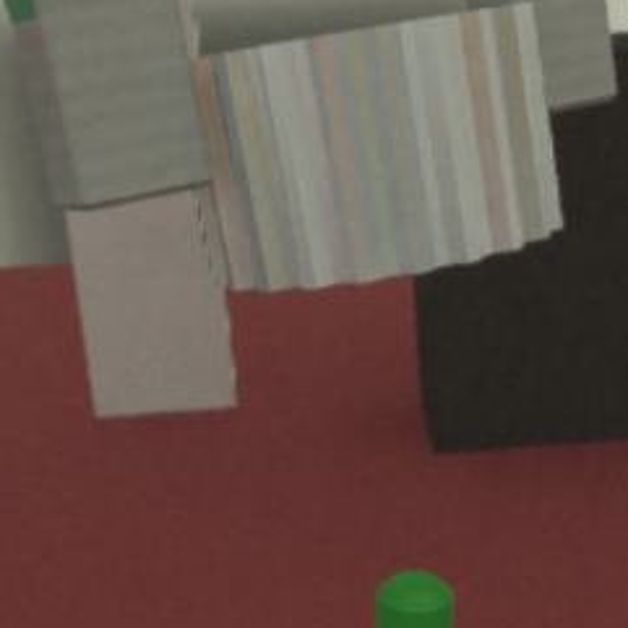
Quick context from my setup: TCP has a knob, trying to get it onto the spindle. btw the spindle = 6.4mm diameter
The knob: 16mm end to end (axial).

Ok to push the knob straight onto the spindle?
Not yet. Swing the knob's rear end 11 degrees right and 4 degrees towards the camera, pivoting on its leading end. Shift the knob 2.9 mm right and 2.8 mm towards the camera. Then push it straight on.

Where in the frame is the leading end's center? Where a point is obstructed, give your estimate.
(386, 249)

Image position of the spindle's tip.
(415, 582)

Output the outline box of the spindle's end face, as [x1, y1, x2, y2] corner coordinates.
[390, 570, 440, 594]

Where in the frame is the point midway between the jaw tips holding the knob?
(361, 149)

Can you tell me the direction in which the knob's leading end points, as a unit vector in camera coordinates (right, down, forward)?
[0.16, 0.95, 0.28]

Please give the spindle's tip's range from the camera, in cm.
11.0 cm

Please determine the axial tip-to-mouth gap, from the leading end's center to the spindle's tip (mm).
27.3 mm

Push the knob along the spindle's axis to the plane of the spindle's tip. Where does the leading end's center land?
(380, 565)

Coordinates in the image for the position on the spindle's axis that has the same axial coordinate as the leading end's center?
(424, 258)

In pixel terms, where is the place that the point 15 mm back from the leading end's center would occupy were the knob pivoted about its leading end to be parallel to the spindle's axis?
(390, 48)
